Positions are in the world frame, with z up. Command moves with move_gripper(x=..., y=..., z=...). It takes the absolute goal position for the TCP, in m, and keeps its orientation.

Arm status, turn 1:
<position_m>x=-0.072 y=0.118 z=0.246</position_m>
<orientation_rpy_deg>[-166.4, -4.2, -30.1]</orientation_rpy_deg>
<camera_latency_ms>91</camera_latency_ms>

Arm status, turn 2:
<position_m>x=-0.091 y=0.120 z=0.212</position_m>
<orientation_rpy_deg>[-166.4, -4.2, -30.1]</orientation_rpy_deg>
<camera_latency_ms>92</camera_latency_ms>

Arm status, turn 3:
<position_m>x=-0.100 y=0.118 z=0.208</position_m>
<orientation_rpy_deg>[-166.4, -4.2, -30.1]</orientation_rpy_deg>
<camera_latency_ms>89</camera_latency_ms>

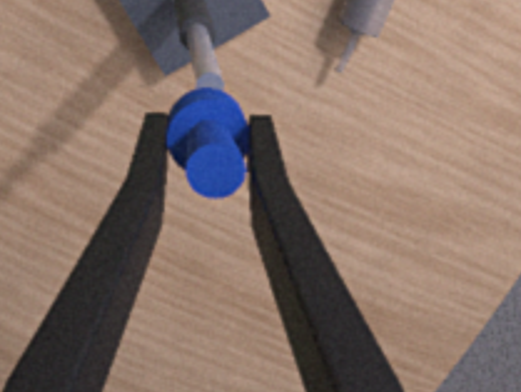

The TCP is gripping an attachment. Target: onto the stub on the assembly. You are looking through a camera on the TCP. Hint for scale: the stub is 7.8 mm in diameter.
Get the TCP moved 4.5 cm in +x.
move_gripper(x=-0.055, y=0.118, z=0.208)
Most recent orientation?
[-166.4, -4.2, -30.1]
